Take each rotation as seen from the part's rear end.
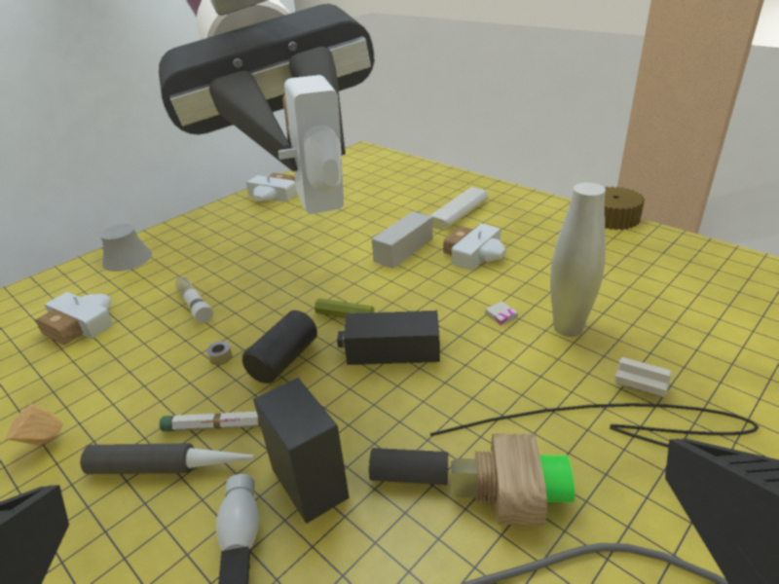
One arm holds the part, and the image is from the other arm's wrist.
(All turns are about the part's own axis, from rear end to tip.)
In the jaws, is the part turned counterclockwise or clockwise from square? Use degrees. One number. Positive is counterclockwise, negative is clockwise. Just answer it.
+11
